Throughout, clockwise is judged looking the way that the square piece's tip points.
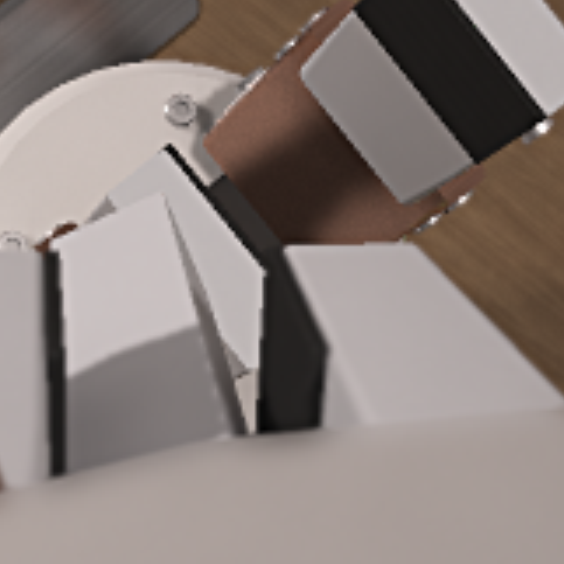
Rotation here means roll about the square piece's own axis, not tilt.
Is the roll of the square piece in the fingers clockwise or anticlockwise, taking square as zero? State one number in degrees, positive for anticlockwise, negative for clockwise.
24
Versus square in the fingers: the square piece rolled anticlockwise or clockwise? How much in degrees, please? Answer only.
24 degrees anticlockwise
